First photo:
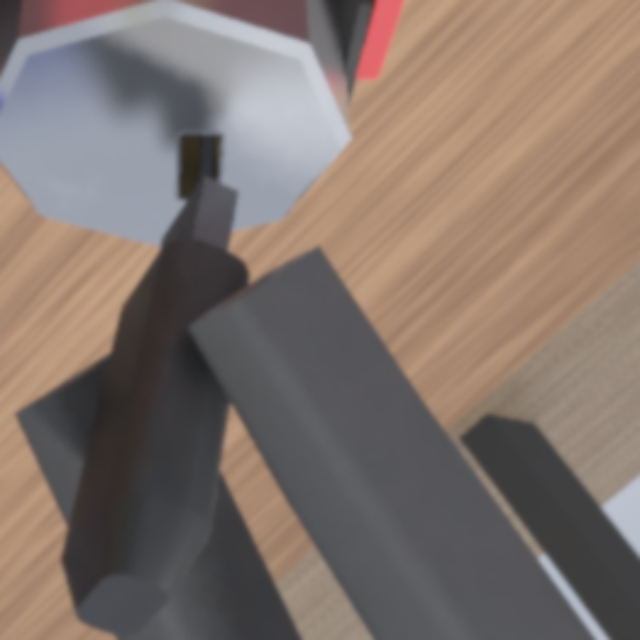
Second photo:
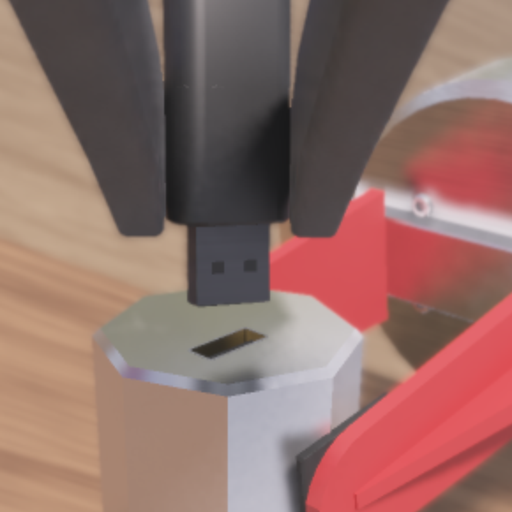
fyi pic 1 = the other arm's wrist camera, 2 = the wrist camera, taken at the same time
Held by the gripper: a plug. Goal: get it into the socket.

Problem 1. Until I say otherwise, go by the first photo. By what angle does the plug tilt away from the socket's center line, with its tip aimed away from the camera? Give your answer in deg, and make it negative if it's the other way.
8

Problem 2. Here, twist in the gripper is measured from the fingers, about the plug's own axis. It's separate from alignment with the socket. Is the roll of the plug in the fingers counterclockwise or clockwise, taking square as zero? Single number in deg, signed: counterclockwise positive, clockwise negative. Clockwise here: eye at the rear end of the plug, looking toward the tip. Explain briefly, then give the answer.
Across its tip, its midline runs from [181, 206] to [217, 222]
Square in the fingers, that would run from [186, 202] to [212, 226]
So it's rolled about 23° counterclockwise
So: 23

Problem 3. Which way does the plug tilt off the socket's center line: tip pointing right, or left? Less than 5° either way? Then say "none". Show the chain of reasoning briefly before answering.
Tip at [199, 214]
30 mm back along its center line: [156, 427]
If it were straight, that would be at [201, 453]
The difference has a component of 43.5 px left
At about 9.99 px/mm, that's 43.5 / 9.99 = 4.4 mm
Its rear end leans asin(4.4 / 30) = 8° that way, so its tip points right
So: Right

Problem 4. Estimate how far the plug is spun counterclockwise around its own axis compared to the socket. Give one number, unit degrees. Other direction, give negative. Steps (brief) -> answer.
Across its tip, its midline runs from [181, 206] to [217, 222]
Matched to the socket, that would run from [180, 211] to [219, 217]
So it's rolled about 22° clockwise
So: -22

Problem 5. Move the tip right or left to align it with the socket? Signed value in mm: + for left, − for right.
0.0

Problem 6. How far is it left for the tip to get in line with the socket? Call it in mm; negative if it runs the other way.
0.0
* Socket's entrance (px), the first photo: [199, 167]
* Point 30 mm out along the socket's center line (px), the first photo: [200, 393]
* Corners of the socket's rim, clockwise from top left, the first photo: [180, 133], [222, 134], [217, 199], [178, 199]
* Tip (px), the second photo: [228, 302]
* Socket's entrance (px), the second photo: [228, 343]
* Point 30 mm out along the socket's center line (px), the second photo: [229, 149]
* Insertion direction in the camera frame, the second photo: [-0.01, 0.90, 0.44]
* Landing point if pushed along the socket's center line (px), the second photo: [228, 343]
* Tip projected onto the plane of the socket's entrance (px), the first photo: [199, 167]

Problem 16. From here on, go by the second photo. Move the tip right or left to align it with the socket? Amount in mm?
0.0 mm
